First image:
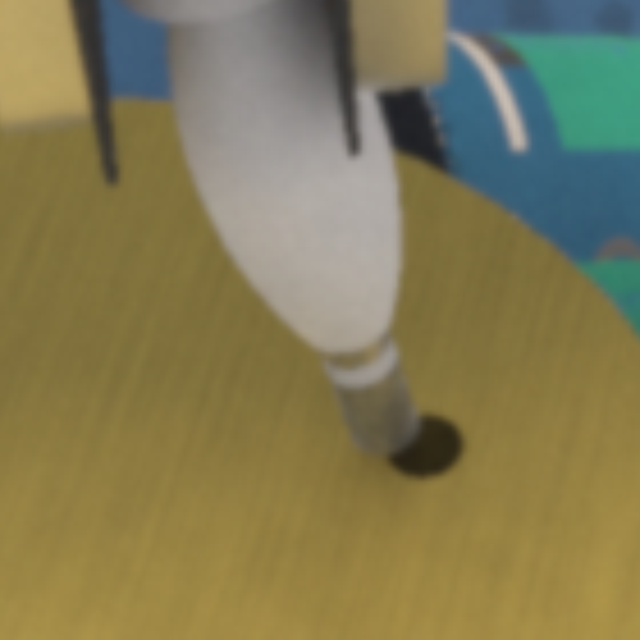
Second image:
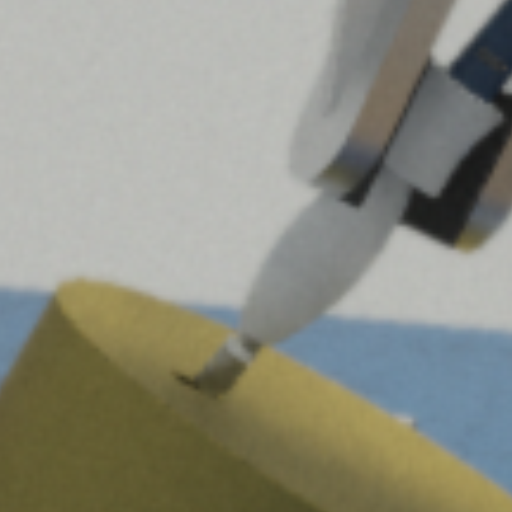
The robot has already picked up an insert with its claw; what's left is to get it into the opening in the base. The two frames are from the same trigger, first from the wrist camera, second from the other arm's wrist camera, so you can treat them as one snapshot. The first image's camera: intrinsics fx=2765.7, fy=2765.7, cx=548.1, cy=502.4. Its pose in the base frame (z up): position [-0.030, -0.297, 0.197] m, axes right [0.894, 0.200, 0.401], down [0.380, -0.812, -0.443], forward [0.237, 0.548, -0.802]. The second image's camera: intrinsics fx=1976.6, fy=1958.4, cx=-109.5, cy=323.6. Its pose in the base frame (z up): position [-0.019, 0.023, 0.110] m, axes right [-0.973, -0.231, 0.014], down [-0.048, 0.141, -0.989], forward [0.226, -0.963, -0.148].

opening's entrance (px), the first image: x=424, y=446
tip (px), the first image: x=385, y=431
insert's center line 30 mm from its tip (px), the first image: x=243, y=18
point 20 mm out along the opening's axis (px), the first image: x=385, y=218
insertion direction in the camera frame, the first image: [0.06, 0.57, 0.82]
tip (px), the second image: x=207, y=388
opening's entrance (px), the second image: x=188, y=381
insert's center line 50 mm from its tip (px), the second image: x=494, y=54
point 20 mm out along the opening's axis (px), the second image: x=275, y=236
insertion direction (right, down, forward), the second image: [-0.47, 0.85, 0.24]
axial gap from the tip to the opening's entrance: 0.5 mm
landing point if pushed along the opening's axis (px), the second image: x=205, y=392
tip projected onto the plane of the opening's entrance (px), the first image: x=386, y=436

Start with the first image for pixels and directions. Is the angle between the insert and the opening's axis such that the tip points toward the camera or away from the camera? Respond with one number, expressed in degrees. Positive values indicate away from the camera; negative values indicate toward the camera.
-9

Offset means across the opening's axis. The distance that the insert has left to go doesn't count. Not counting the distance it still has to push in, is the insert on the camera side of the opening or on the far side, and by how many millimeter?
On the far side, 1.2 mm.

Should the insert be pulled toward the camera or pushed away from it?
pulled

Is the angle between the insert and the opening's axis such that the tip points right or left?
right

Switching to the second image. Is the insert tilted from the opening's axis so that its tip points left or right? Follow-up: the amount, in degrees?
left, 9°

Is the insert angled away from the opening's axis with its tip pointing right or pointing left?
left

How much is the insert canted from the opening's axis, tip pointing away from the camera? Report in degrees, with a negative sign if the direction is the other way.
+6
